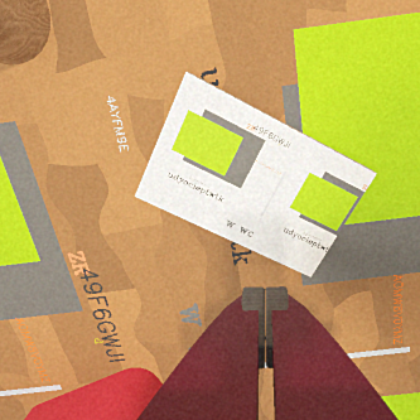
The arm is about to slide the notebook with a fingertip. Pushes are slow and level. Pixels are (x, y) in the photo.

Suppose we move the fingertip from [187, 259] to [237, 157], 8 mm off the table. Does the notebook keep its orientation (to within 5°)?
No.

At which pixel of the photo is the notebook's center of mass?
[255, 182]

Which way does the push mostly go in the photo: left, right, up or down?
up
